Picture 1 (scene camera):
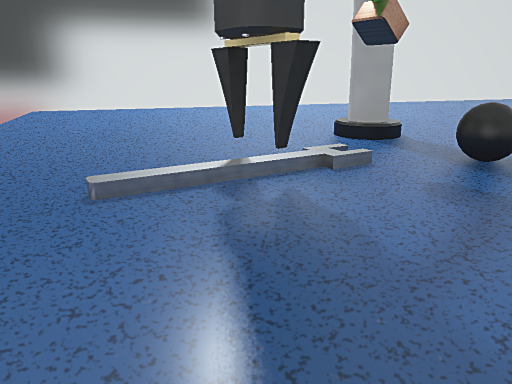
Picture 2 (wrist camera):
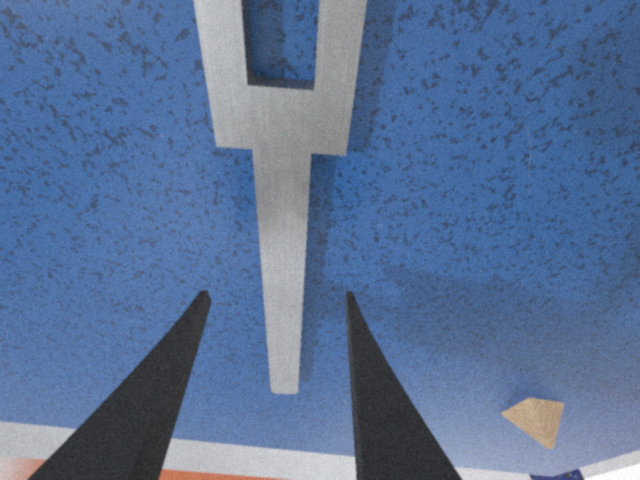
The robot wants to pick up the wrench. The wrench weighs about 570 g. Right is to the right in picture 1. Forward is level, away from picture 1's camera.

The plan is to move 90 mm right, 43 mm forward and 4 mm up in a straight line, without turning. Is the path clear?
Yes
